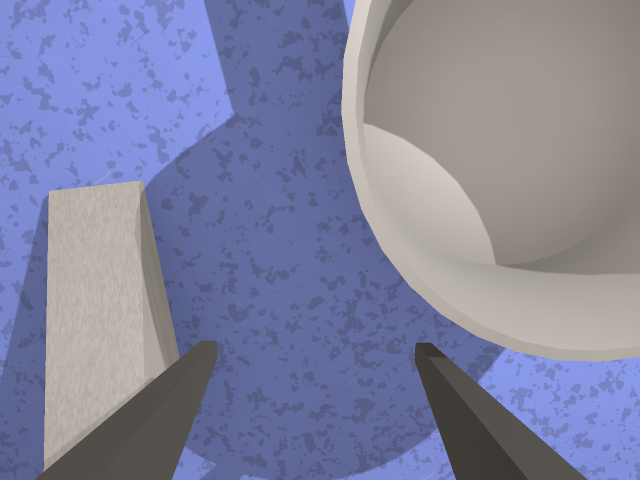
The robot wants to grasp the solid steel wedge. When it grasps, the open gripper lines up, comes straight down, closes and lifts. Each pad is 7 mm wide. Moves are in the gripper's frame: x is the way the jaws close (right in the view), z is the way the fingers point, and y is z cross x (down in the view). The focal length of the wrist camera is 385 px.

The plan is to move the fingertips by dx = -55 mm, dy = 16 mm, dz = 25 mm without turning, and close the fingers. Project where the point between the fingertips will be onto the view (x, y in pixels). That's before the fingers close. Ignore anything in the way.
(182, 355)

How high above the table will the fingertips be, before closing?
17 mm

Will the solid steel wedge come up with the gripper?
No
